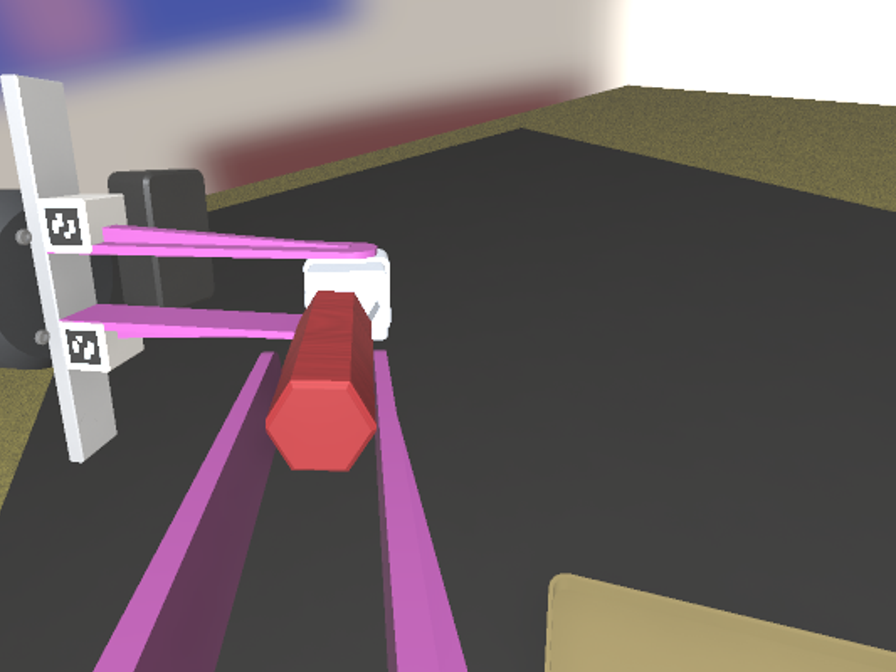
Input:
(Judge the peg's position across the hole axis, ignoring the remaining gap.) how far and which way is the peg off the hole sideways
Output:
2.5 mm left
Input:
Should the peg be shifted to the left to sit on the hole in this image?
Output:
No
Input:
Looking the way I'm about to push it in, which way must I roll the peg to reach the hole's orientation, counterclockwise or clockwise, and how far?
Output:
Counterclockwise, 2.3°.
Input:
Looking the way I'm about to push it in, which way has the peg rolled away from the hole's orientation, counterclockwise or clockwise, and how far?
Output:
Clockwise, 2.3°.
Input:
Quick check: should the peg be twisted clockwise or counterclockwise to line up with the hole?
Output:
counterclockwise
